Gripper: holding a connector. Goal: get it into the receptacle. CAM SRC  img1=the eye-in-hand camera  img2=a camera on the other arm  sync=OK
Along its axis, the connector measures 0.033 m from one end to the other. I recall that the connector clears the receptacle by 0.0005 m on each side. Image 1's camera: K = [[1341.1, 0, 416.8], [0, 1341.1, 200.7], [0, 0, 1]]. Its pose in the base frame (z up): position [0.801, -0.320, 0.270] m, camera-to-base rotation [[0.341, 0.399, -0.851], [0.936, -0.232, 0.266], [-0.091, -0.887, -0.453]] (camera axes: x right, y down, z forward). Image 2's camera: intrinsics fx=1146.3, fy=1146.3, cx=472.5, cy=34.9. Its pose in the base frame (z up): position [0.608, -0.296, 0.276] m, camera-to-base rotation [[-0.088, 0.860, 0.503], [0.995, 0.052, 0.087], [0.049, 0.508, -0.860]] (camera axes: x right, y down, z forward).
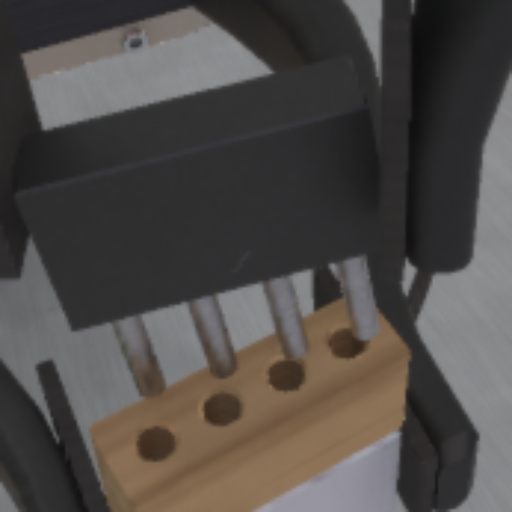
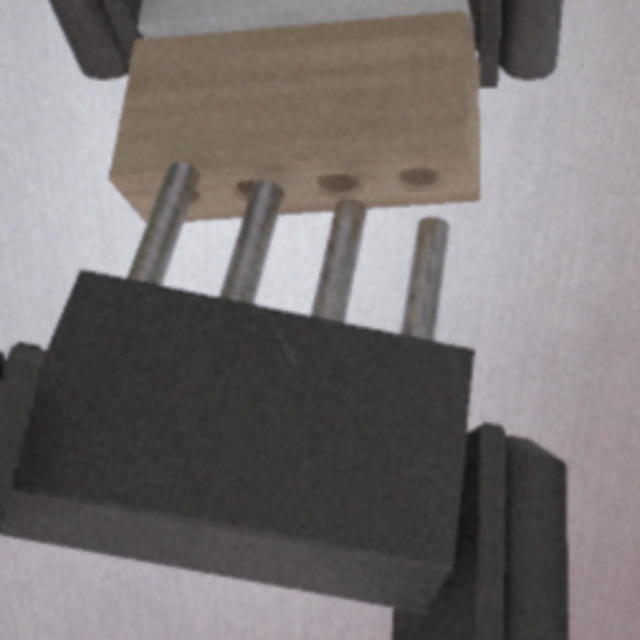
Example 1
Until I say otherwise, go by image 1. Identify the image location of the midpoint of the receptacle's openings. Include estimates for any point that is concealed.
(254, 389)

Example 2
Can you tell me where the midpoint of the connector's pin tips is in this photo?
(259, 358)

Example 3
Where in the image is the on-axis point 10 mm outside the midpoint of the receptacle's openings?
(251, 338)

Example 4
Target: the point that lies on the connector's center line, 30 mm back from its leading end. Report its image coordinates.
(195, 147)

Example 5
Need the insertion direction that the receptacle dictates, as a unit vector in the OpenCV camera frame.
[-0.06, 0.64, 0.77]

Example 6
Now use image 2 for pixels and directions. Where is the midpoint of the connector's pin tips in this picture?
(309, 199)

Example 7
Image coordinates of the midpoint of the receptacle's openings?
(297, 189)

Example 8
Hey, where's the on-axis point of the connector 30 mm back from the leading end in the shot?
(231, 510)

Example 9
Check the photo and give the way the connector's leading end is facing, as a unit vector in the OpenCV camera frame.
[0.09, -0.68, 0.73]

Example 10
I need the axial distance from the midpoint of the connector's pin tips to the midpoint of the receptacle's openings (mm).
2.2 mm

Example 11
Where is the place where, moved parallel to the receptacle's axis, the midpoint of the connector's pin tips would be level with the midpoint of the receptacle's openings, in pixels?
(311, 178)

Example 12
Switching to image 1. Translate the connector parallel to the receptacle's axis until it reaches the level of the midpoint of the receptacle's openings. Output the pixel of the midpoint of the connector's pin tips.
(260, 369)

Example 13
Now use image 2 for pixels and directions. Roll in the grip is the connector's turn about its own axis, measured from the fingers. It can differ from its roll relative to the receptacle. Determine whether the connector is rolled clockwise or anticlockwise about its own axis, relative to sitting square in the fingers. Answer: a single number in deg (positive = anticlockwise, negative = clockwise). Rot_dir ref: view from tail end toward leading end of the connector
+13

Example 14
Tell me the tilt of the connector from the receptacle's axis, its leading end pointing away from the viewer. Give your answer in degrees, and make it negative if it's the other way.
+11

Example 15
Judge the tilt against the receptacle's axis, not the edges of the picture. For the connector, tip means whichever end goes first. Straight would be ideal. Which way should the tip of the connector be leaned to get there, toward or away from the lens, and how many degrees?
Toward the lens, 11°

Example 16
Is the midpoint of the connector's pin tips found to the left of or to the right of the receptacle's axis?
right

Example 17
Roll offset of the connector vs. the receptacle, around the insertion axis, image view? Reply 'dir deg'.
cw 20

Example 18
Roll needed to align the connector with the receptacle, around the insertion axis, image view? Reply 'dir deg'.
ccw 20

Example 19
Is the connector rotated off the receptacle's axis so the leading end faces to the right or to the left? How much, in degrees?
right, 8 degrees

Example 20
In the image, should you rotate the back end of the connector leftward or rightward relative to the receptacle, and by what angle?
Rightward, 8°
